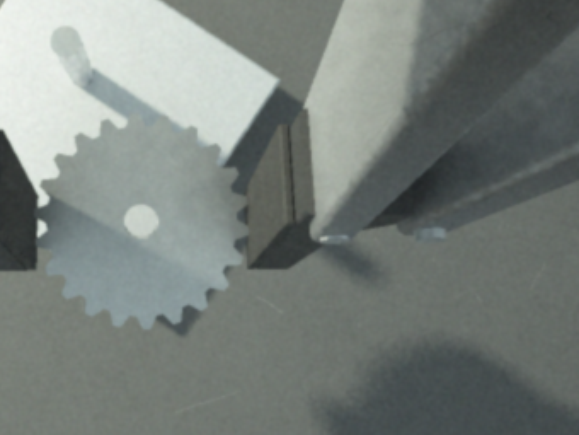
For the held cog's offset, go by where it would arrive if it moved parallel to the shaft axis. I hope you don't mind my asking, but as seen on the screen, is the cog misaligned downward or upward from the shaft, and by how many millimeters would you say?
Downward, 41.2 mm
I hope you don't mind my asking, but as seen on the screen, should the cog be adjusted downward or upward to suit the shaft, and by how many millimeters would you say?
Upward, 41.2 mm
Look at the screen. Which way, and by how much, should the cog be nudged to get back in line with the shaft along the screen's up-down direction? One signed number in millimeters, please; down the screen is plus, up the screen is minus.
-41.2 mm
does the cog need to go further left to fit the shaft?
yes
